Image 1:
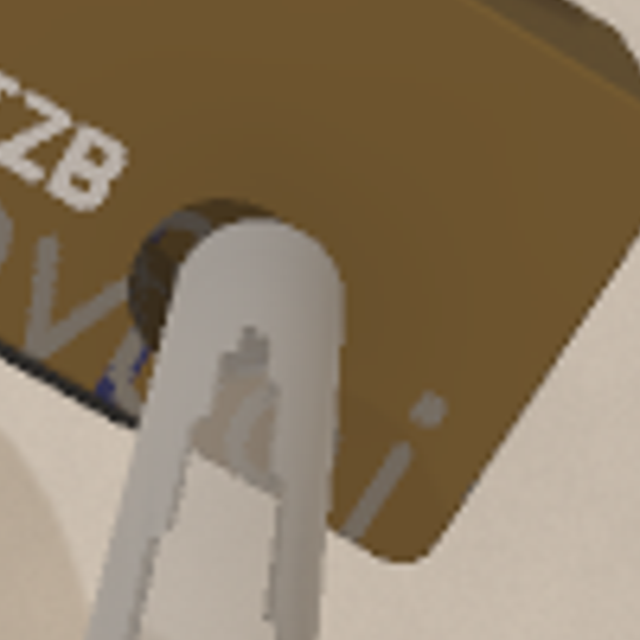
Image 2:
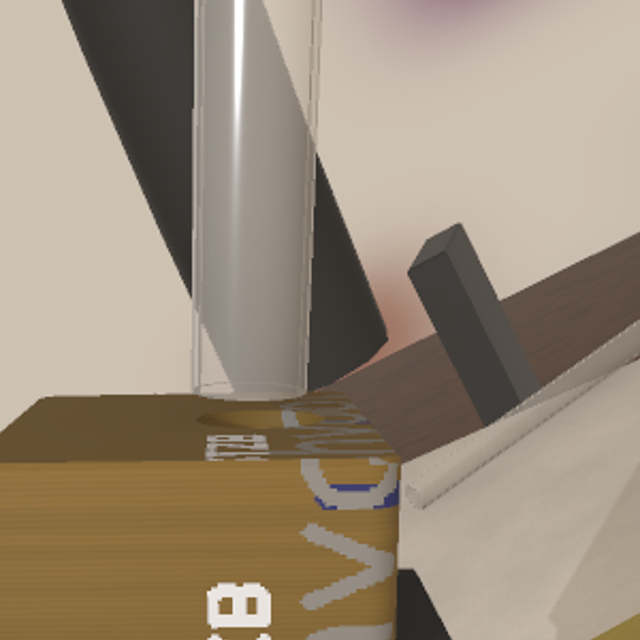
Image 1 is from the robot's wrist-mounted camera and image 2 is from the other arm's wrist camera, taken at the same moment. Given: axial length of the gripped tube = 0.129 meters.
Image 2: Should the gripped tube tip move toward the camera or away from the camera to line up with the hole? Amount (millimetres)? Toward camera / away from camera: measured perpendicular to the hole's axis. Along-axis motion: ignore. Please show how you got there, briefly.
Image 2: tip at (248, 390), hole at (260, 418)
Image 1: tip at (258, 304), hole at (221, 292)
Let g be the gap along the axis, d the offset away from image 2's camera, and s the offset to the right in image 2
s ≈ -1.1 mm
In image 2 it looks 2.6 mm out along the axis: 0.99 g + 0.14 d = 2.6
In image 1 it looks 2.3 mm across the axis (right is positive): 0.83 d - 0.56 s = 2.3
Solving: g = 2.3 mm, d = 2.0 mm
So: toward, 2.0 mm
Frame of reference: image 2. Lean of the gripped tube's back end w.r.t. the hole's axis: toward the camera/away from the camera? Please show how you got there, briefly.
Tip at (248, 390)
30 mm back along its center line: (257, 40)
If it were straight, that would be at (247, 42)
The difference has a component of 2.7 px toward the camera
At about 1.93 px/mm, that's 2.7 / 1.93 = 1.4 mm
Its back end leans asin(1.4 / 30) = 3° that way, so its tip points away from the camera
So: toward
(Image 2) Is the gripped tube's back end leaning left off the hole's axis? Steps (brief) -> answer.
Tip at (248, 390)
30 mm back along its center line: (257, 40)
If it were straight, that would be at (247, 42)
The difference has a component of 9.7 px right
At about 11.63 px/mm, that's 9.7 / 11.63 = 0.8 mm
Its back end leans asin(0.8 / 30) = 2° that way, so its tip points left
So: no
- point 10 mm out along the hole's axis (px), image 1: (222, 331)
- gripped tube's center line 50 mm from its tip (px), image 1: (218, 546)
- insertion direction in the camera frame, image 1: [0.03, -0.41, 0.91]
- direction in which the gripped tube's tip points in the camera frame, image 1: [0.09, -0.41, 0.91]
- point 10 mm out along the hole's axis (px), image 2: (260, 308)
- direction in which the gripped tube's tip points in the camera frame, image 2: [0.00, 0.95, 0.33]
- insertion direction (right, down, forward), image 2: [0.02, 0.96, 0.28]
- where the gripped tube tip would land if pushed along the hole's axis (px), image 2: (248, 415)
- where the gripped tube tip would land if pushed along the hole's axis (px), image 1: (257, 295)
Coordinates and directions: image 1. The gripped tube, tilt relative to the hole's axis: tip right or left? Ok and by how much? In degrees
right, 3°
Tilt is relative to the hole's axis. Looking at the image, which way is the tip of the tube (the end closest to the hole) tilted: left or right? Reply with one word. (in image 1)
right
